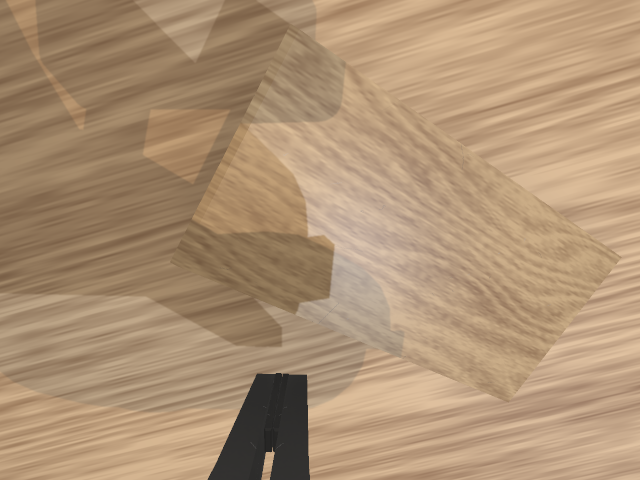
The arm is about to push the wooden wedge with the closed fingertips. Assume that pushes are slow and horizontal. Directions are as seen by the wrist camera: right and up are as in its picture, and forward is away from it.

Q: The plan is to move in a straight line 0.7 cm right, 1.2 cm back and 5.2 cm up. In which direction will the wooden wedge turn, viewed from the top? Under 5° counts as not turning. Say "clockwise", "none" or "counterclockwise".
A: clockwise
